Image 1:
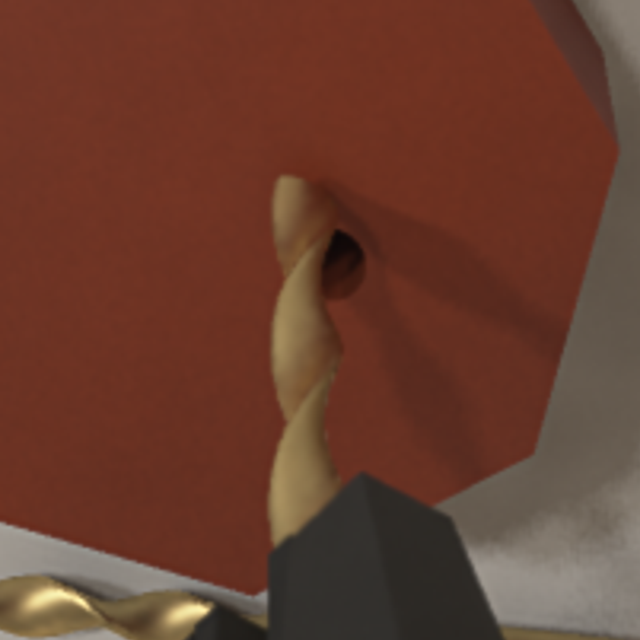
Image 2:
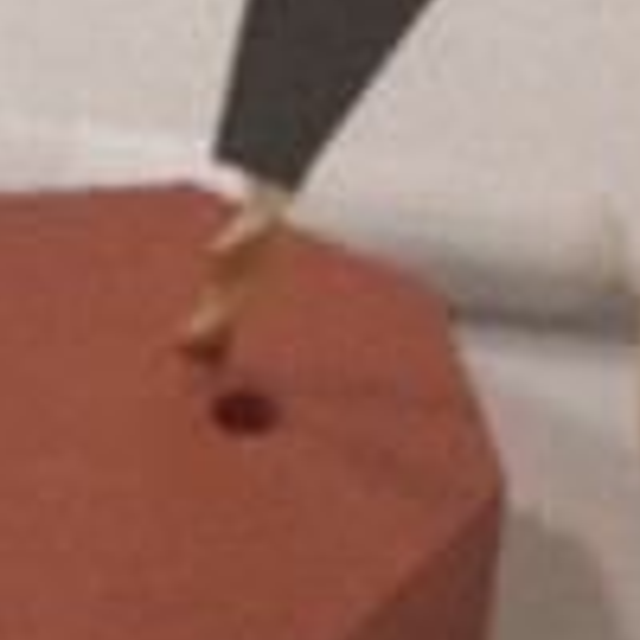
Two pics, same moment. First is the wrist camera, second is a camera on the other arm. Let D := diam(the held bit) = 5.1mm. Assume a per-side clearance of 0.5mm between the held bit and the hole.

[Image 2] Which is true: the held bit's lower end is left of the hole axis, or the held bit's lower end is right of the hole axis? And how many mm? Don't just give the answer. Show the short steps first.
Leading end at [197, 353], hole at [246, 412]
Gap along the axis ≈ 1.8 mm
Pushed straight in, it lands at [196, 370]
Its miss has a component of 51.8 px left
Scale that way ≈ 12.13 px/mm
Offset = 51.8 / 12.13 = 4.3 mm
Final answer: Left, 4.3 mm

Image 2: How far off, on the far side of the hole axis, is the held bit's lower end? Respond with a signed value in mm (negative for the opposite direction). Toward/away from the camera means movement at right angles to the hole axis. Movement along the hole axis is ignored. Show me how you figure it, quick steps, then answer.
Image 2: leading end at [197, 353], hole at [246, 412]
Image 1: leading end at [305, 193], hole at [327, 264]
Let g be the gap along the axis, d the offset away from image 2's camera, and s the offset to the right in image 2
s ≈ -4.3 mm
In image 2 it looks 4.6 mm out along the axis: 0.77 g + 0.63 d + 0.01 s = 4.6
In image 1 it looks -4.8 mm out along the axis: 0.44 g - 0.86 d + 0.26 s = -4.8
Solving: g = 1.8 mm, d = 5.2 mm
Final answer: 5.2

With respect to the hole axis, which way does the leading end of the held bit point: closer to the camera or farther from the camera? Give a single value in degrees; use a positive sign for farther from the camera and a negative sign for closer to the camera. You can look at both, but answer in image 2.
15

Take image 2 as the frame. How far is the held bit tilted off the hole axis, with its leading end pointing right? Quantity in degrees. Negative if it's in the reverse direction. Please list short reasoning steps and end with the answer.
Leading end at [197, 353]
20 mm back along its center line: [259, 207]
If it were straight, that would be at [206, 156]
The difference has a component of 56.2 px right
At about 12.72 px/mm, that's 56.2 / 12.72 = 4.4 mm
Its back end leans asin(4.4 / 20) = 13° that way, so its leading end points left
Final answer: -13
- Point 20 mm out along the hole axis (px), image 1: [305, 400]
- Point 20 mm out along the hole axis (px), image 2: [257, 215]
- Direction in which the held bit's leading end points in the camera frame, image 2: [-0.16, 0.62, 0.77]
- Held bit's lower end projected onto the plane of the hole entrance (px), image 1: [307, 183]

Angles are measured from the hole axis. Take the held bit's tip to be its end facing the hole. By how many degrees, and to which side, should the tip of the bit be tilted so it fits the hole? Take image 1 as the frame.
8° to the right

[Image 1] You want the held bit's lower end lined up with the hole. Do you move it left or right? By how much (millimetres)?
Right, 2.7 mm
